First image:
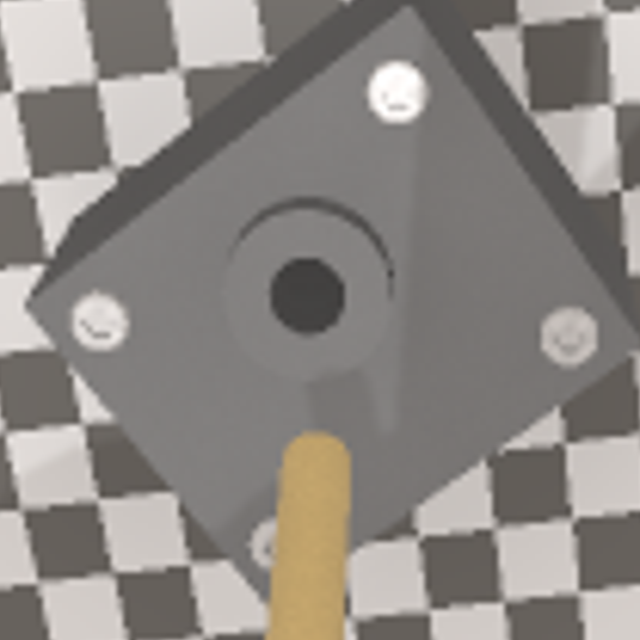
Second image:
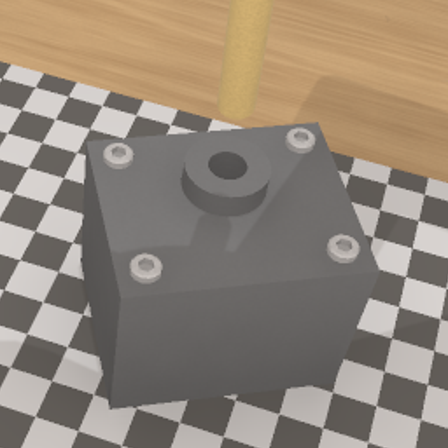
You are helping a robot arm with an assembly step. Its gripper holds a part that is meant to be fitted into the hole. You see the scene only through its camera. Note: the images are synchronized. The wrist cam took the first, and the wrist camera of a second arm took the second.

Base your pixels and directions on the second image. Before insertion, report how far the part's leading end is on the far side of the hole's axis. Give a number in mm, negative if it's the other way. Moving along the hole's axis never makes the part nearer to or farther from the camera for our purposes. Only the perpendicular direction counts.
-9.3
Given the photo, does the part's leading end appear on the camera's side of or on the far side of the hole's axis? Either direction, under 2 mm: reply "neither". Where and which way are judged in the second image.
camera's side
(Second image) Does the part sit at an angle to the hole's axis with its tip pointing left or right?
right
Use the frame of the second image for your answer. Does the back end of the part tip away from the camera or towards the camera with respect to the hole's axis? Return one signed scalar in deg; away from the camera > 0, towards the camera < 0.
-9
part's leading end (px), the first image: (316, 464)
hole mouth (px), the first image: (307, 296)
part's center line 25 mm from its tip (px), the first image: (307, 604)
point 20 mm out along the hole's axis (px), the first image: (295, 354)
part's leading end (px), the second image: (236, 104)
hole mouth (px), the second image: (227, 165)
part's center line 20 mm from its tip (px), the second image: (249, 16)
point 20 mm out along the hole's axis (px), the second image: (244, 83)
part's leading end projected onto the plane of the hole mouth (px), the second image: (217, 200)
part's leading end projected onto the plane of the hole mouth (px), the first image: (328, 390)
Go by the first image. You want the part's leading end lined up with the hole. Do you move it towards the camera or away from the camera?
towards
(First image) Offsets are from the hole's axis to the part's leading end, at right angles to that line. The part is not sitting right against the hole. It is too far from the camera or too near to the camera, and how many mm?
Too far from the camera, by 8.7 mm.
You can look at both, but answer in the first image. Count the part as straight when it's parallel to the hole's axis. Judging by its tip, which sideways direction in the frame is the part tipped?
Left
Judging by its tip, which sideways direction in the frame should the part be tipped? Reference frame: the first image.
Right
